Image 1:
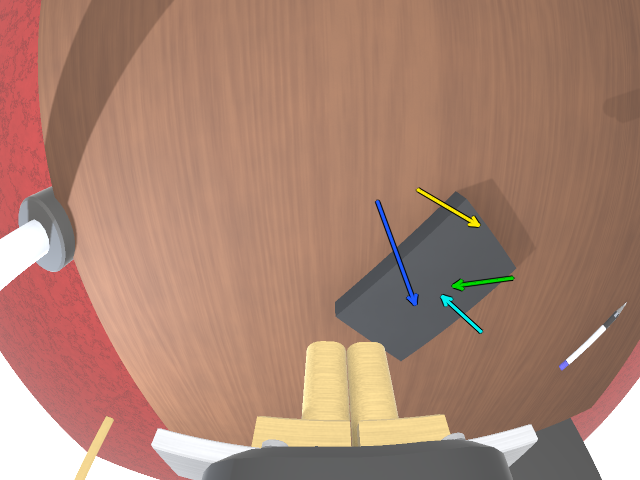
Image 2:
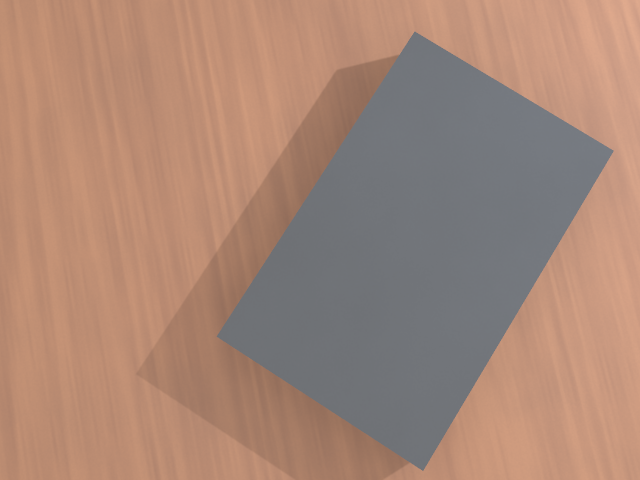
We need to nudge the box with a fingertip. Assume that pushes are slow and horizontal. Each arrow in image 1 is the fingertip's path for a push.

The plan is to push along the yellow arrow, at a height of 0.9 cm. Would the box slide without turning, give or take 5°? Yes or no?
No
